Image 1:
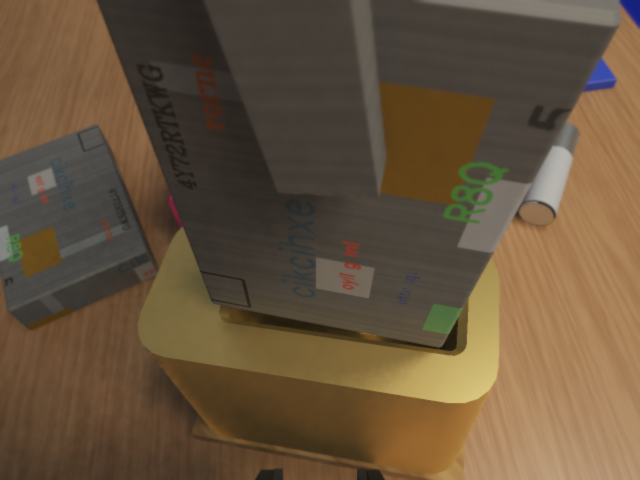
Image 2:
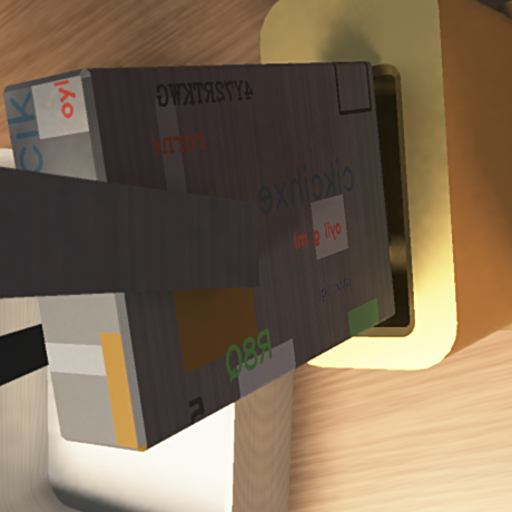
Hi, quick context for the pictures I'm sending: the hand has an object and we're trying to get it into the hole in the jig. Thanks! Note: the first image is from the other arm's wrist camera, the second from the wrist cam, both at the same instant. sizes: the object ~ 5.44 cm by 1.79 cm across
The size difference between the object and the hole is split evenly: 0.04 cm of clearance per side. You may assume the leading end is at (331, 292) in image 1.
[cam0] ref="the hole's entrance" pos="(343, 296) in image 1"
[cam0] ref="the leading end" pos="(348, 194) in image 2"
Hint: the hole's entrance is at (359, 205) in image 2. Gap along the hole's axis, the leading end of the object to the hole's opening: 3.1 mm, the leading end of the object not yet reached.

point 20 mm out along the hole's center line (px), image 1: (339, 250)
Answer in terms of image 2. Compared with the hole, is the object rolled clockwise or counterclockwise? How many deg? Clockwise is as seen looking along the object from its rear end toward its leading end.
1° clockwise
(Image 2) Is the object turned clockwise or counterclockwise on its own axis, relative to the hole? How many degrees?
1° clockwise
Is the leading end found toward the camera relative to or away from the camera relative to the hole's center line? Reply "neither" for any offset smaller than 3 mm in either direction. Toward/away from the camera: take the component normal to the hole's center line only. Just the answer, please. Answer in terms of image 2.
neither
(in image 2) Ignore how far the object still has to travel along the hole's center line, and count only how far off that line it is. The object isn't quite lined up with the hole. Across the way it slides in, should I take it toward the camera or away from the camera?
toward
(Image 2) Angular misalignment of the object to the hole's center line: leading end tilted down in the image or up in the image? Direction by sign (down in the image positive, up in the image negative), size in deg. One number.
-6
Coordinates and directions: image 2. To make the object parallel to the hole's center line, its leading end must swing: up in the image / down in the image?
down
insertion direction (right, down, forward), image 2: [0.58, -0.12, 0.81]
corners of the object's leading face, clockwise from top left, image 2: (303, 77), (369, 65), (393, 311), (328, 310)
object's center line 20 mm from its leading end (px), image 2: (301, 206)
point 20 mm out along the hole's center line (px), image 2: (317, 209)
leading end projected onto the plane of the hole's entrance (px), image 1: (331, 299)
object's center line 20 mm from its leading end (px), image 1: (333, 249)
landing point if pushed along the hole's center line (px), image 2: (354, 193)
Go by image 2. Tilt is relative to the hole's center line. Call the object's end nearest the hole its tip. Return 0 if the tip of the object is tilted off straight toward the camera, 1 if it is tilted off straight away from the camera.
0
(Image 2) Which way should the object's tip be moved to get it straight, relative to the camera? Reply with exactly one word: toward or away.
away
